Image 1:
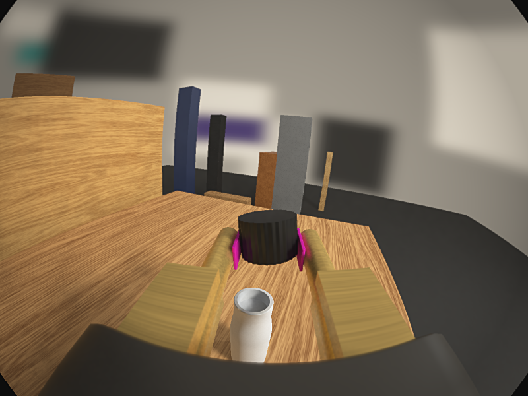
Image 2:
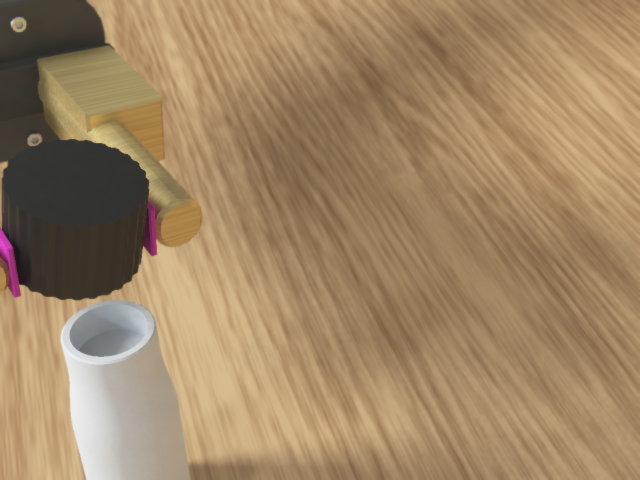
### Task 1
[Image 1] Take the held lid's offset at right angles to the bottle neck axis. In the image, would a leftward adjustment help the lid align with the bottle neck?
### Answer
Yes
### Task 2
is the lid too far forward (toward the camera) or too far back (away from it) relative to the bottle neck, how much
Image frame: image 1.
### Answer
too far back, 7.1 mm
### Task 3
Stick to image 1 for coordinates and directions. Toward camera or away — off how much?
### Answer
7.1 mm away from the camera.
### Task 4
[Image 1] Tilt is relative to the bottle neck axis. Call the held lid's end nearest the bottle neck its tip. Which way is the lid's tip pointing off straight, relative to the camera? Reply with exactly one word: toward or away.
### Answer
toward
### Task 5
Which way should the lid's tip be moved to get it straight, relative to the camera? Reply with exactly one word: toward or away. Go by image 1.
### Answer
away
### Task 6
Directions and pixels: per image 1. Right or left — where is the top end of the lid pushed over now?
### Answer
It is pushed over to the left.
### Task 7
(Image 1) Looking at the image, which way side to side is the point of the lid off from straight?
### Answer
Right
